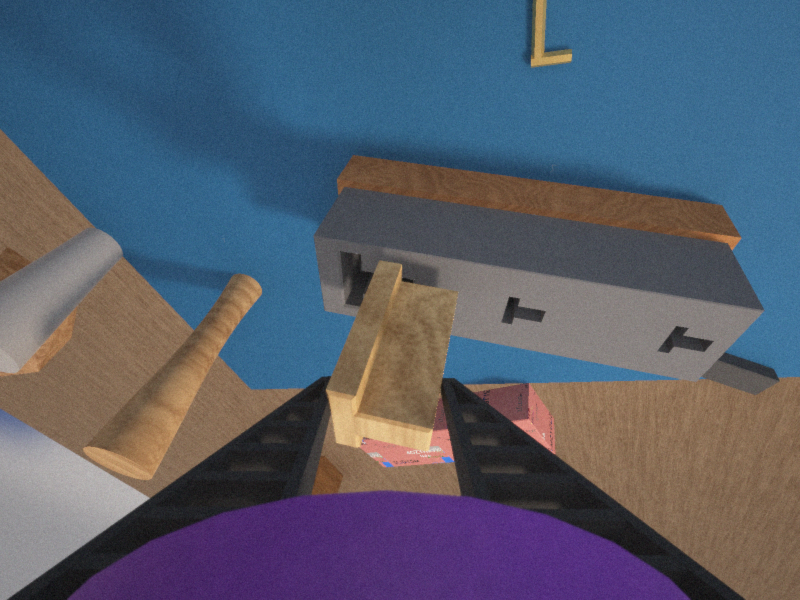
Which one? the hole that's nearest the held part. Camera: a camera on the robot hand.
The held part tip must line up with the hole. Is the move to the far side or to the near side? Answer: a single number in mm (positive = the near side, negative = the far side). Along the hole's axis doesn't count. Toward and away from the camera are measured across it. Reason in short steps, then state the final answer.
Leading end at (417, 295), hole at (376, 286)
Gap along the axis ≈ 7.9 mm
Pushed straight in, it lands at (421, 281)
Its miss has a component of 19.2 px to the near side
Scale that way ≈ 1.72 px/mm
Offset = 19.2 / 1.72 = 11.2 mm
So: -11.2
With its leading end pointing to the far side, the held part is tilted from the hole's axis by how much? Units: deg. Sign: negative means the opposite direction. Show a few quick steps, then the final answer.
Leading end at (417, 295)
50 mm back along its center line: (386, 405)
If it were straight, that would be at (386, 405)
The difference has a component of 0.0 px to the far side
At about 1.65 px/mm, that's 0.0 / 1.65 = 0.0 mm
Its tail end leans asin(0.0 / 50) = 0° that way
So: 0
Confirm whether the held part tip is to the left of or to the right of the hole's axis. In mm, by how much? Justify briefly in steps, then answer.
Leading end at (417, 295), hole at (376, 286)
Gap along the axis ≈ 7.9 mm
Pushed straight in, it lands at (421, 281)
Its miss has a component of 41.1 px right
Scale that way ≈ 2.41 px/mm
Offset = 41.1 / 2.41 = 17.1 mm
So: 17.1 mm right
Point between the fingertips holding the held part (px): (388, 383)
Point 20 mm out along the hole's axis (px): (363, 320)
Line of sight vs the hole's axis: 46°
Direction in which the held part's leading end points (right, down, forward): [0.22, -0.69, 0.69]
